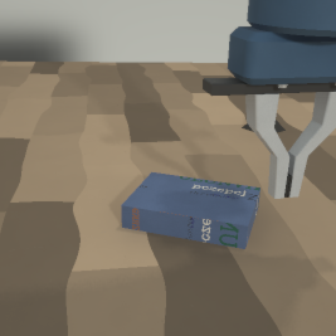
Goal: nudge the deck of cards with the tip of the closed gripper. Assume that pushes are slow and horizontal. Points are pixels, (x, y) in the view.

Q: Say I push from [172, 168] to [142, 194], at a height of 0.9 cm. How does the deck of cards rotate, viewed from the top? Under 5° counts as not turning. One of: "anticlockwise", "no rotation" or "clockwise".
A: anticlockwise
